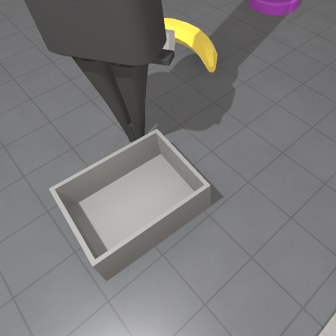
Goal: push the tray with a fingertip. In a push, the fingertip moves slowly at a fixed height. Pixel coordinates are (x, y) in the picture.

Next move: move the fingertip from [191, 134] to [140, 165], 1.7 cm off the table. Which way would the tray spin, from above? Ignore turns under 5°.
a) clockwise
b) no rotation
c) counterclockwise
c
